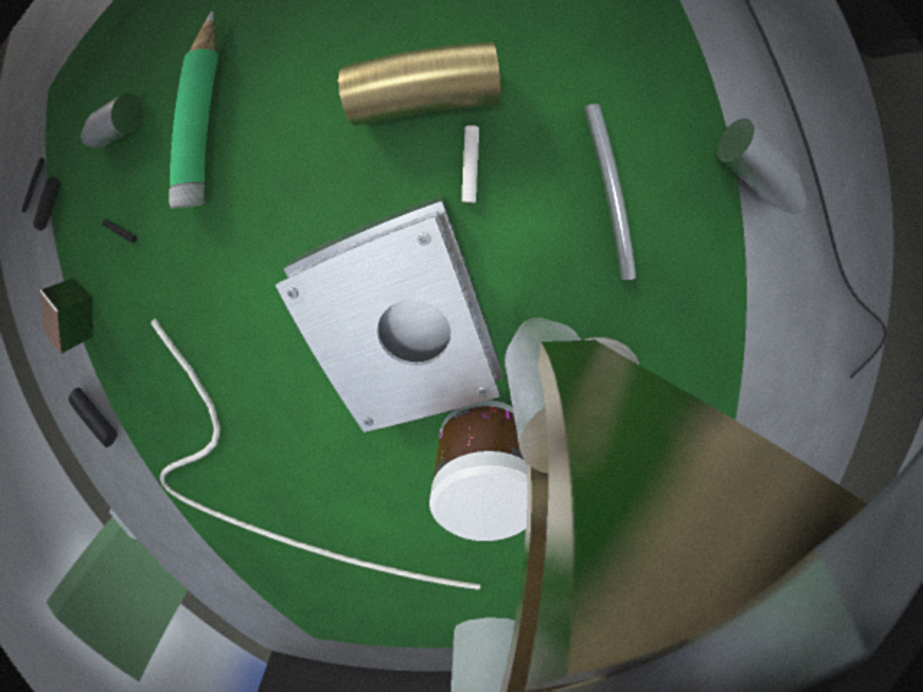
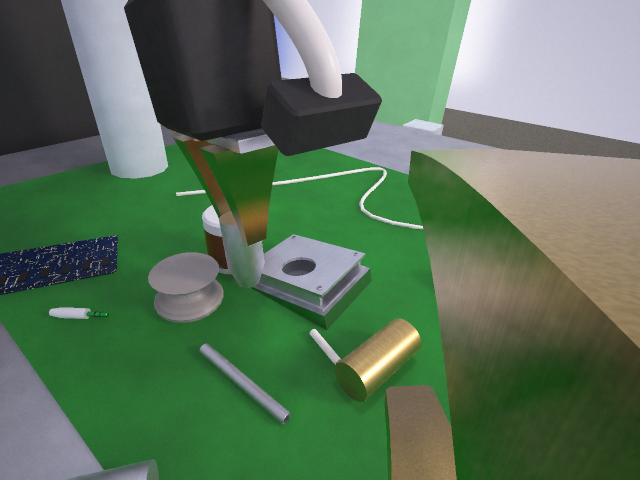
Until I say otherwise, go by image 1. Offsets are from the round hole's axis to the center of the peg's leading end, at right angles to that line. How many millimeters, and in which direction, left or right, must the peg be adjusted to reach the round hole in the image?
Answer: 43 mm, left
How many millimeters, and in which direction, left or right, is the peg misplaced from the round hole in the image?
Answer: 43 mm, right
